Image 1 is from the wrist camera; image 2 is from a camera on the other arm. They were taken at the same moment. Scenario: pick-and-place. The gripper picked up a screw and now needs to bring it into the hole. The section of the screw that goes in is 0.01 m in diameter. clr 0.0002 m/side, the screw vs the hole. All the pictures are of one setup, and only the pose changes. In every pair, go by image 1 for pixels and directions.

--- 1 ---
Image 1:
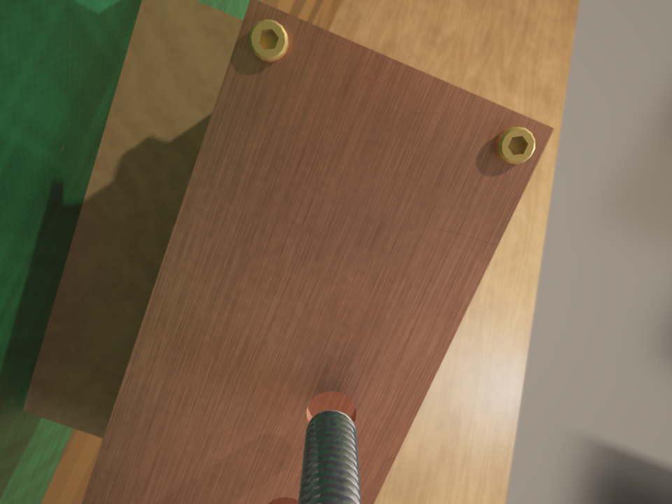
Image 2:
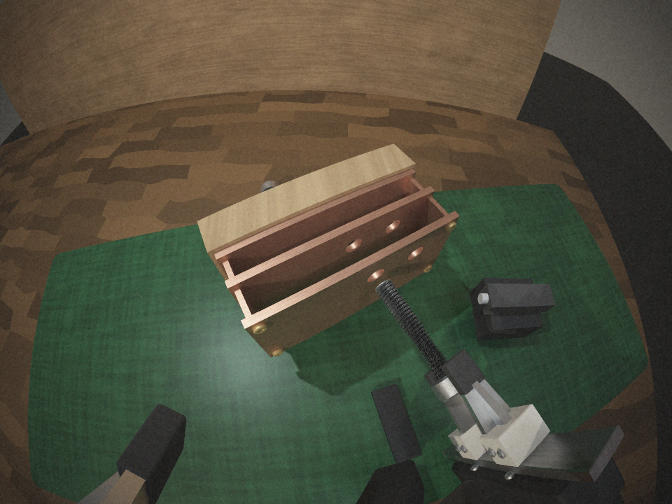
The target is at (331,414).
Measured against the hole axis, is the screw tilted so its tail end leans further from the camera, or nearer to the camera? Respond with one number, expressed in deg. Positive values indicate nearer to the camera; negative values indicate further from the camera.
0

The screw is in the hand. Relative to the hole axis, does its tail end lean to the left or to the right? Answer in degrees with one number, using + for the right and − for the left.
0

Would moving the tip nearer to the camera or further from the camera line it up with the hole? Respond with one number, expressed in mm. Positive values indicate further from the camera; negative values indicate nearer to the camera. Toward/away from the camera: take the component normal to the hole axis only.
0.0

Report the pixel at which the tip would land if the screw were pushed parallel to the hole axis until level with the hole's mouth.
(331,414)

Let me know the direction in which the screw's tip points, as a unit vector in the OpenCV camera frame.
[0.00, -0.21, 0.98]

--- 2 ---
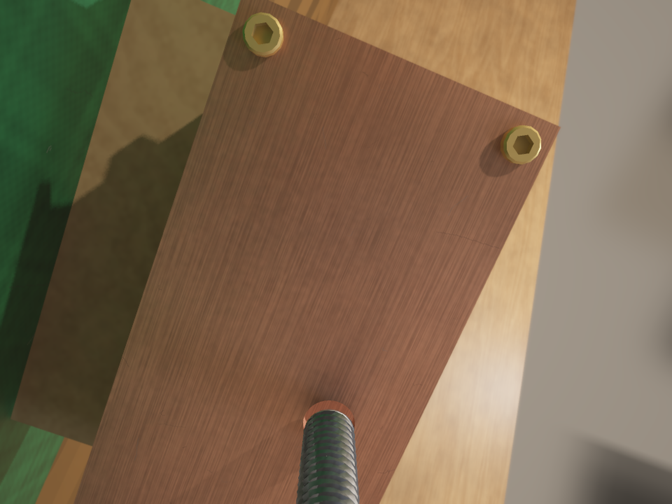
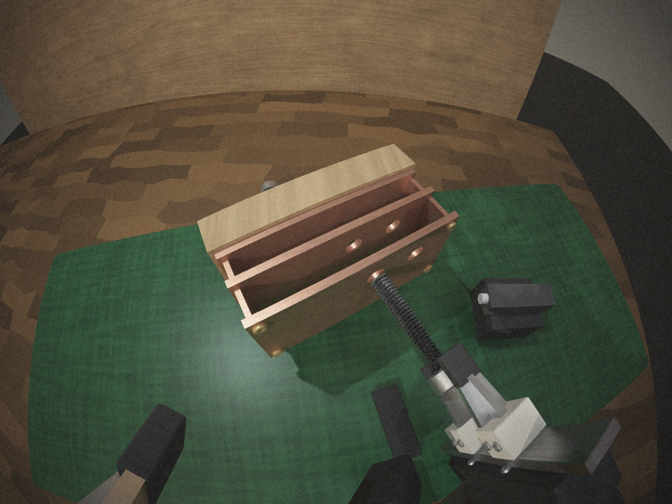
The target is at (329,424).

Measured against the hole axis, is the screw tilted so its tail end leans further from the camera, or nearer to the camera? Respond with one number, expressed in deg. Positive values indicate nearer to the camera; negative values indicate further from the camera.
0

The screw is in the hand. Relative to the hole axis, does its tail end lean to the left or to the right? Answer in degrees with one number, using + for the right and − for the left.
0

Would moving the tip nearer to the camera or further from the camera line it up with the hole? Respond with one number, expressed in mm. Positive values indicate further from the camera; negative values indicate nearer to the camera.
0.0

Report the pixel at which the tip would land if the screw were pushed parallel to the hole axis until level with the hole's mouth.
(328,424)

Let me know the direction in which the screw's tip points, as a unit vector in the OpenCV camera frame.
[-0.01, -0.21, 0.98]

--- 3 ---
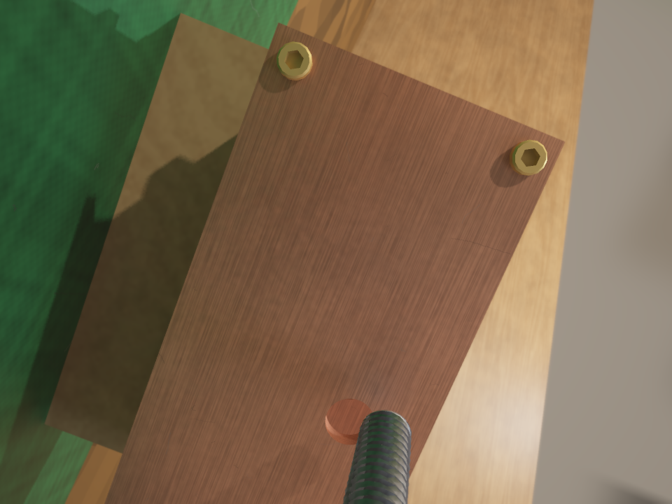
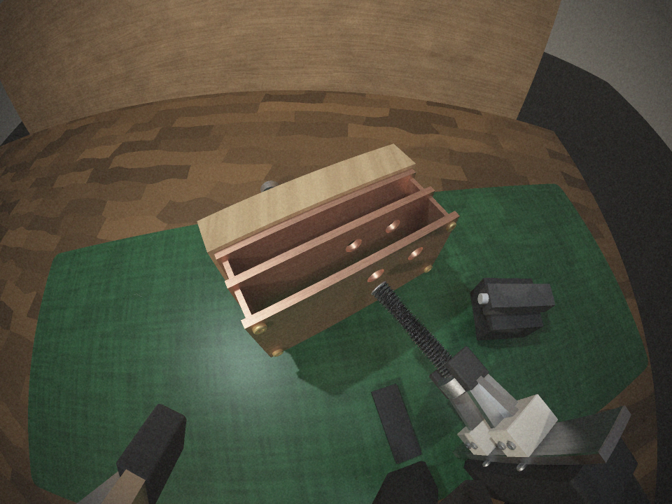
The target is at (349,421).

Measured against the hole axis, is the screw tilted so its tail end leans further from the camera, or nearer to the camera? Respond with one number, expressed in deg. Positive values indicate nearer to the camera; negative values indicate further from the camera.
-5

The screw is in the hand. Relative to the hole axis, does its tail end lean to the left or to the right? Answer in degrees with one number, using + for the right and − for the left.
-10

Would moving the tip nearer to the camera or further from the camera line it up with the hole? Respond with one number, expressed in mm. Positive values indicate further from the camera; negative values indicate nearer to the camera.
1.7

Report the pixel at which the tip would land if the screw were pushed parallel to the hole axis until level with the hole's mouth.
(382,411)

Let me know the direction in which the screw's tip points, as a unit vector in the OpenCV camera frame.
[0.18, -0.23, 0.96]

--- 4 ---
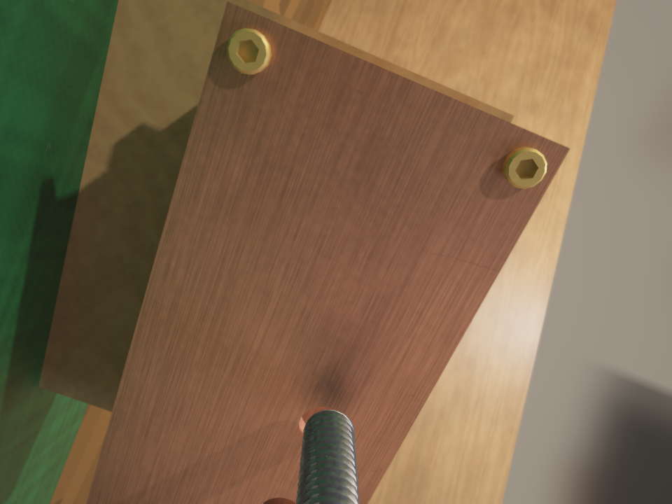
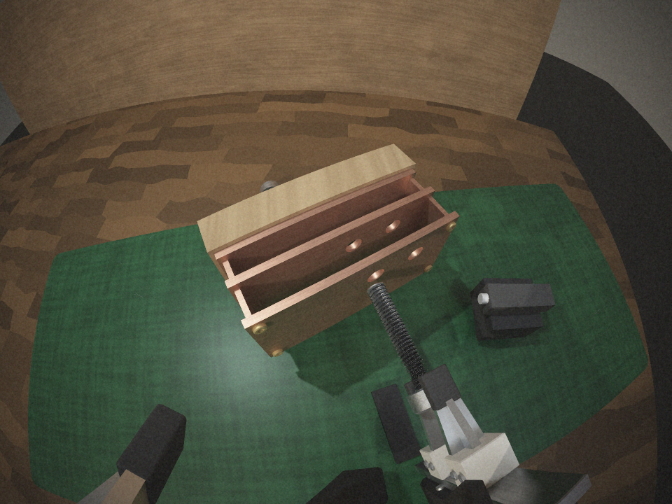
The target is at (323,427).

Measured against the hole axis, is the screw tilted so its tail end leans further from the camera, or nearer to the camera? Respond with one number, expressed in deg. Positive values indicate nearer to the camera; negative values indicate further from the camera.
8

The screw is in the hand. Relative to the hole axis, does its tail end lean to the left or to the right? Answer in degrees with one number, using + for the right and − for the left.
2

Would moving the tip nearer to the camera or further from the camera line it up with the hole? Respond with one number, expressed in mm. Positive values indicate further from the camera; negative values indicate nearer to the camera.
3.8

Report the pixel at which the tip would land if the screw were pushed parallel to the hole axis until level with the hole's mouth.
(330,412)

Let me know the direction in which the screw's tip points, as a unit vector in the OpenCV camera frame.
[-0.01, -0.21, 0.98]

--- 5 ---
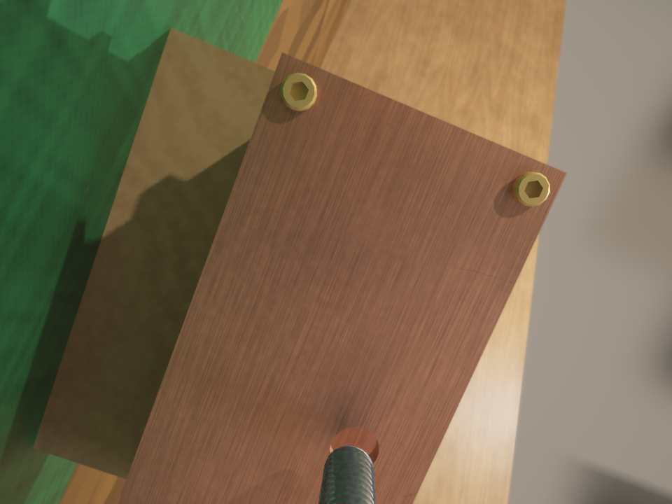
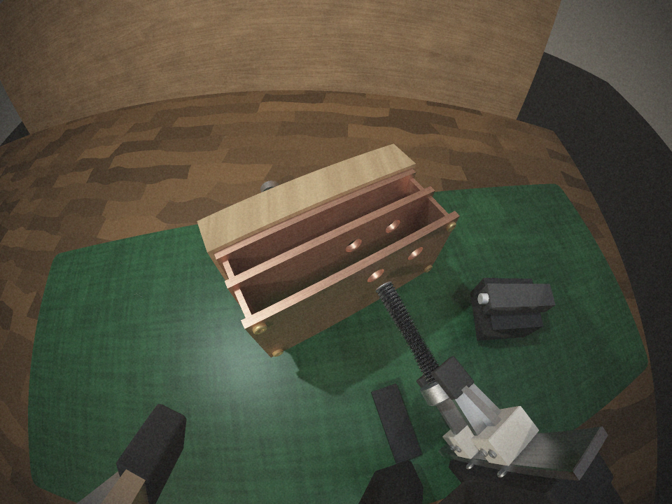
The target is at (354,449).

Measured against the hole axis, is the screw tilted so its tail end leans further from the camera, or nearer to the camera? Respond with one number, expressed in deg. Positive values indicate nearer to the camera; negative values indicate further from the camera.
6

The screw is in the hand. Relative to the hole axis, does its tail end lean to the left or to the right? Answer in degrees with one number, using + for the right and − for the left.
-4

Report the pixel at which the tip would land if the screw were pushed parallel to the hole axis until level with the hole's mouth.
(347,449)

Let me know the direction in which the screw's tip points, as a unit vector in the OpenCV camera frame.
[0.05, -0.06, 1.00]

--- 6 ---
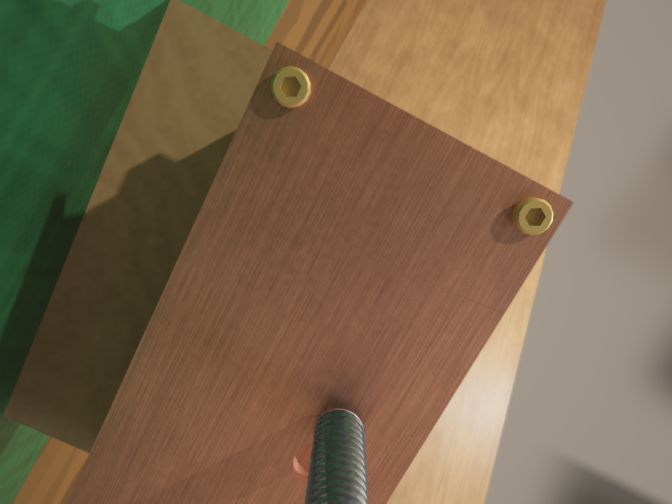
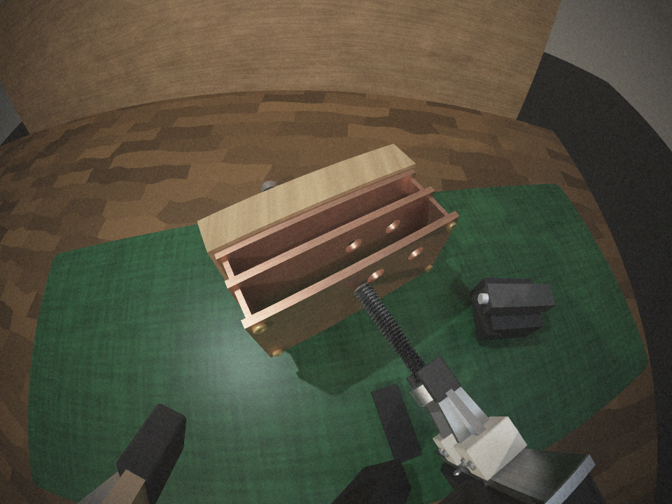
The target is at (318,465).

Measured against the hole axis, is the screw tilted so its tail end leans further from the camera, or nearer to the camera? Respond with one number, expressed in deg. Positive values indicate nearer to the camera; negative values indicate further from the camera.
0

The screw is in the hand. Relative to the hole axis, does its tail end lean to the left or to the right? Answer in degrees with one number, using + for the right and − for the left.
-1

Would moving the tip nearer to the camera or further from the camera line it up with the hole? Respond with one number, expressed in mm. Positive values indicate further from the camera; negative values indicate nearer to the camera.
9.3

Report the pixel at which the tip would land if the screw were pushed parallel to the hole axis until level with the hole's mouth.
(339,424)

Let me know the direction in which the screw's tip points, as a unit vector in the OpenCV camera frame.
[0.03, -0.22, 0.98]
